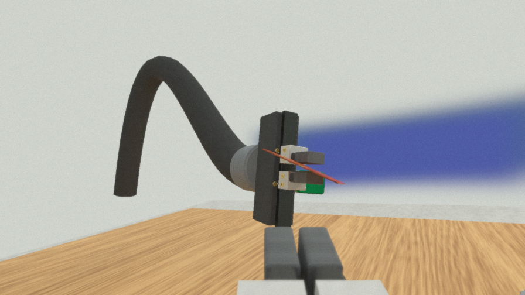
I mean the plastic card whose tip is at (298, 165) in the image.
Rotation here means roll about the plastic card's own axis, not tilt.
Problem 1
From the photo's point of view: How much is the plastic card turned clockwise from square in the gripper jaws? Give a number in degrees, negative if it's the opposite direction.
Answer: +21
